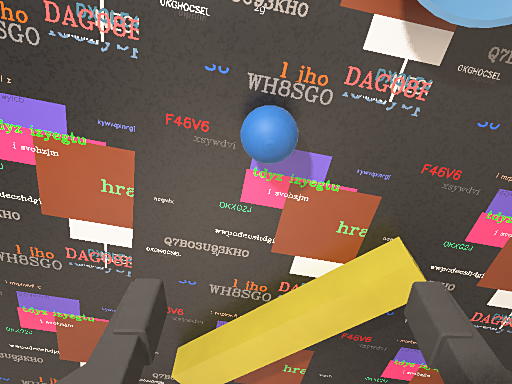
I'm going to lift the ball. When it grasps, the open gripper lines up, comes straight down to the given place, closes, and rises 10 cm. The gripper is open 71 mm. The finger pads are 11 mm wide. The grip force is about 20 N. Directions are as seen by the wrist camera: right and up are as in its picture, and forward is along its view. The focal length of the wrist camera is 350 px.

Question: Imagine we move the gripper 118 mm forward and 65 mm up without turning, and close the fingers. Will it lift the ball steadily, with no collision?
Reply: Yes.

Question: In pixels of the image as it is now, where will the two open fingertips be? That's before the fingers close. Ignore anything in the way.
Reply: (213, 137) and (326, 138)

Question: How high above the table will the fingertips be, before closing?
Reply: 14 mm

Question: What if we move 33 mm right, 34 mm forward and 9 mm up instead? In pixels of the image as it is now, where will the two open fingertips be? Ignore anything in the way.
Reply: (271, 247) and (453, 248)

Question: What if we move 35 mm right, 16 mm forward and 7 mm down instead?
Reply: (281, 300) and (491, 302)
